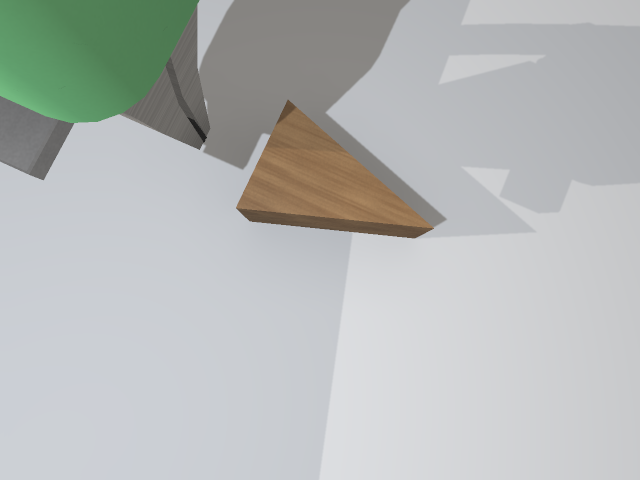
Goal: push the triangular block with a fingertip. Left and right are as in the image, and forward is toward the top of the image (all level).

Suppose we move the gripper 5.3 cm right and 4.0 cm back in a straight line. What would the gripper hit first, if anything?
The triangular block
